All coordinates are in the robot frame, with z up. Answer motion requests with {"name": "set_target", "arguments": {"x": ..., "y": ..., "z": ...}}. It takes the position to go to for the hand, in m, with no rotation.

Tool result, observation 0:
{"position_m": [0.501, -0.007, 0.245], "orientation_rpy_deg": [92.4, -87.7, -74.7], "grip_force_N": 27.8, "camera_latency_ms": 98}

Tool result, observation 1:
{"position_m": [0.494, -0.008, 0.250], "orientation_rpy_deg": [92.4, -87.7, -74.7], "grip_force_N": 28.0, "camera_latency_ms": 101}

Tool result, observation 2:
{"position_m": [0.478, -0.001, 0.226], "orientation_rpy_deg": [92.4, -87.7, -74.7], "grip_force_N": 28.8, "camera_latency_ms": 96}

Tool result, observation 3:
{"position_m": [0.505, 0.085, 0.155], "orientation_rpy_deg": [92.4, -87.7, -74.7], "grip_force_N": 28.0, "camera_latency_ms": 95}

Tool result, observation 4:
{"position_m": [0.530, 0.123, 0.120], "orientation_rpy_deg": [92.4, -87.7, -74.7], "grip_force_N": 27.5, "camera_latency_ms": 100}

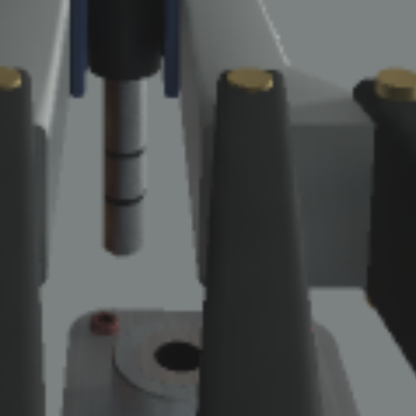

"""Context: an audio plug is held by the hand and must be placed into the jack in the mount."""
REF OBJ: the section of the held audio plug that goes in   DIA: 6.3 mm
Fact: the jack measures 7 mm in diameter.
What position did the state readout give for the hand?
[0.530, 0.123, 0.120]
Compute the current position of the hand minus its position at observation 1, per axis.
[0.036, 0.131, -0.130]
